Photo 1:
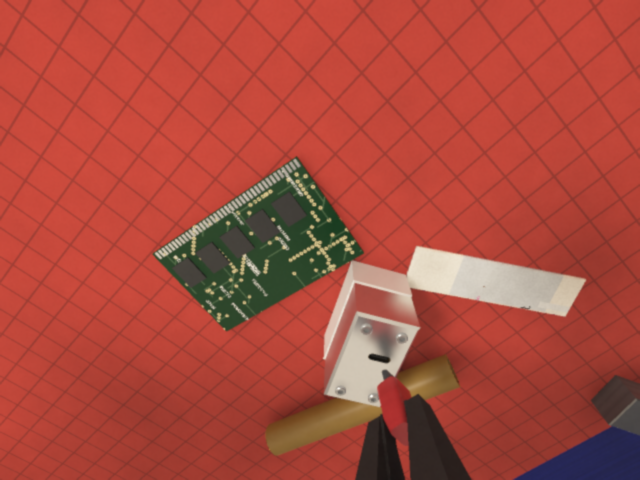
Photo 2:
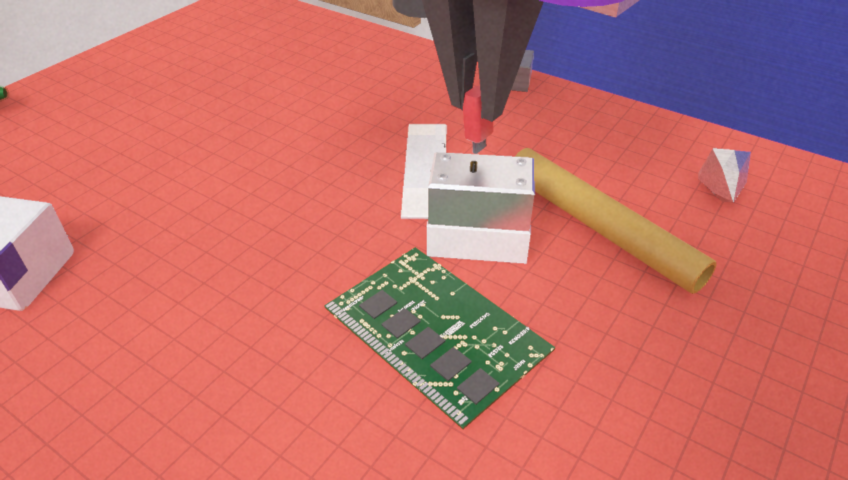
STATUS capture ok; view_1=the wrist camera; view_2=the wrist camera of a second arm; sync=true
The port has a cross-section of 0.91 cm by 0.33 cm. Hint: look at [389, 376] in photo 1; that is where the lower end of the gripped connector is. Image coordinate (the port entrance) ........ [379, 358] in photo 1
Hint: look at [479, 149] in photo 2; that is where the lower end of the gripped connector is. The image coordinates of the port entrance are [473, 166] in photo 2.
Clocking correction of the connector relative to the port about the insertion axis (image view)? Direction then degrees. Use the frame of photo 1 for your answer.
CCW 33 deg
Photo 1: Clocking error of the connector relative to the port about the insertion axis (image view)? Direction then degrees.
CW 33 deg
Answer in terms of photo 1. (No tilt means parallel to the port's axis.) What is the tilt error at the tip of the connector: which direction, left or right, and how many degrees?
Left, 4°
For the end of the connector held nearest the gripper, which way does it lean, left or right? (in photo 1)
right
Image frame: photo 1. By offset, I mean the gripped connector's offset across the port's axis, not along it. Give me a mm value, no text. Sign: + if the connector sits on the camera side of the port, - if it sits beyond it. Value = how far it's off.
-3.8
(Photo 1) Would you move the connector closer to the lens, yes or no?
Yes
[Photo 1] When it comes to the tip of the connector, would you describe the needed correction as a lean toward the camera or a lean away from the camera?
Toward
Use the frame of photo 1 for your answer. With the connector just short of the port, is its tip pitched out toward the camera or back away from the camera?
Back away from the camera
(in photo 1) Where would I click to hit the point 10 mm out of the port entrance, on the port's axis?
[382, 377]
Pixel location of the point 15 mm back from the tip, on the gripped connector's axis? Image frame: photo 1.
[397, 406]
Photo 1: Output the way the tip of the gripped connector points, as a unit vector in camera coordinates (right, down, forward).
[-0.05, -0.36, 0.93]
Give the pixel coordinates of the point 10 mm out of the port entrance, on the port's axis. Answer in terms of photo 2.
[474, 146]
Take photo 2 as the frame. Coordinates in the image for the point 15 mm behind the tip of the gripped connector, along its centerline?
[478, 117]
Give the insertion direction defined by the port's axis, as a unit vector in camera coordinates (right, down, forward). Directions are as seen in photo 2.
[0.01, 0.74, 0.68]
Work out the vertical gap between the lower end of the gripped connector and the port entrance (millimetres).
5.8
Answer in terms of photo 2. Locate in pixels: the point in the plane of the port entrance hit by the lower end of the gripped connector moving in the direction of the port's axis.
[479, 161]
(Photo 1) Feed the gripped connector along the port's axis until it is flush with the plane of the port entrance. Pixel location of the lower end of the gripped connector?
[387, 365]
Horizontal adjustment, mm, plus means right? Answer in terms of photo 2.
-2.2 mm
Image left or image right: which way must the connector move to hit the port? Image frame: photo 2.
Image left
